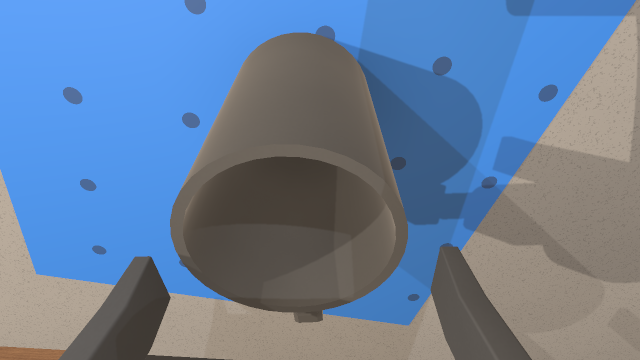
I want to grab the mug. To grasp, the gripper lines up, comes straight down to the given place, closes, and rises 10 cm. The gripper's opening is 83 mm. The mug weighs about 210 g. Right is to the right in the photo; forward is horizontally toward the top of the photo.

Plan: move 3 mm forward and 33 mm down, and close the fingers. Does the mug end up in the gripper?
Yes.

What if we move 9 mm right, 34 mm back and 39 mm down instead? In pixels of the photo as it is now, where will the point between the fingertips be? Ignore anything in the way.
(324, 252)

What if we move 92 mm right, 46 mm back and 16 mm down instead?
(523, 313)
